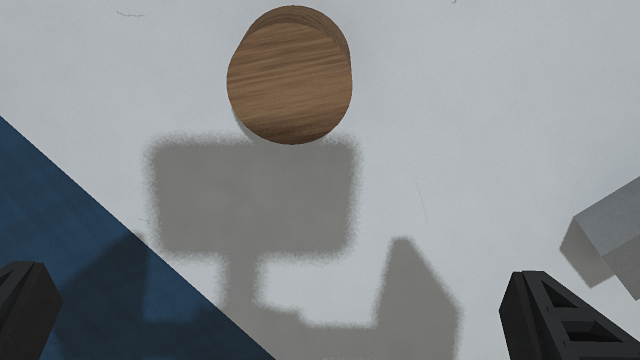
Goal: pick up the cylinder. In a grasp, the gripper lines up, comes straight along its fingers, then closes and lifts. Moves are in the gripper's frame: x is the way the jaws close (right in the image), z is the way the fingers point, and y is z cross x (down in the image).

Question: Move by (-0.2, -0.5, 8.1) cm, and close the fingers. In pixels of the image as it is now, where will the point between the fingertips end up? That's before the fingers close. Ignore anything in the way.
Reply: (290, 48)

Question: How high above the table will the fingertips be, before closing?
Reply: 0.9 cm

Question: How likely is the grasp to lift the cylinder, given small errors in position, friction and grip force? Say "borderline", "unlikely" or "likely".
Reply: likely

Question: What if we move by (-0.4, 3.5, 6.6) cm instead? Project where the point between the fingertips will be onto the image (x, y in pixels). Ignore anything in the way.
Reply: (287, 183)

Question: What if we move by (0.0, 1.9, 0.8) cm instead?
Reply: (285, 308)
